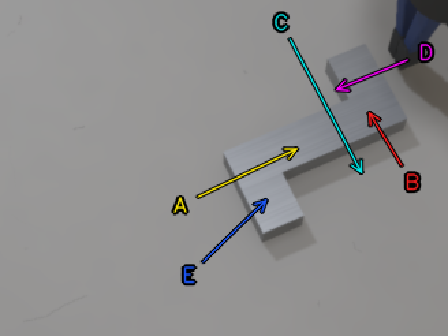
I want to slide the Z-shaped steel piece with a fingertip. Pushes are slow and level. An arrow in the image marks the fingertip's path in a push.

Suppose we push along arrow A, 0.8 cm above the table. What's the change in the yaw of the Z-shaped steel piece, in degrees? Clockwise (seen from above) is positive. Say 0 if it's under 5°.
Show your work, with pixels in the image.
The push goes from [198, 196] to [296, 148].
In the image, it goes mostly right.
The center of mass is at [314, 140].
The push's line passes through the center of mass.
Pushing right, through the center of mass, slides it with almost no turn.
Answer: 0
